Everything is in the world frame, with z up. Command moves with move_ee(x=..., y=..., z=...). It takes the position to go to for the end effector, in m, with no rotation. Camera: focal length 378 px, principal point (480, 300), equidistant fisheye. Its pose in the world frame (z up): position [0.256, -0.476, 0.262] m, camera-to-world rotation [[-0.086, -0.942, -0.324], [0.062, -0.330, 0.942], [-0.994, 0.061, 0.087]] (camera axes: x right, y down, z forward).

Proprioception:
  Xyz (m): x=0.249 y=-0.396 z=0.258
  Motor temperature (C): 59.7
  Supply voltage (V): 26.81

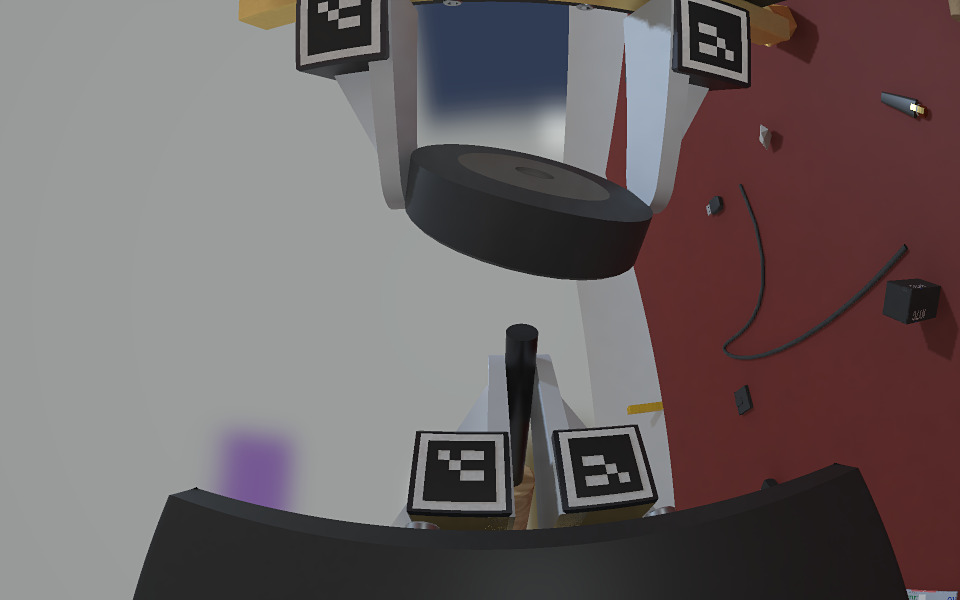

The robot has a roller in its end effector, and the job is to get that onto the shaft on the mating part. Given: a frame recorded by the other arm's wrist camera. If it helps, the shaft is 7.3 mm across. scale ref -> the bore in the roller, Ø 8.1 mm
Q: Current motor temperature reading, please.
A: 59.7 C

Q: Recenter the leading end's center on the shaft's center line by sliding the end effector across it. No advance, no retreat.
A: move_ee(x=0.248, y=-0.402, z=0.257)

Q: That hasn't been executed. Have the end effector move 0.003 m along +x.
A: move_ee(x=0.252, y=-0.396, z=0.258)
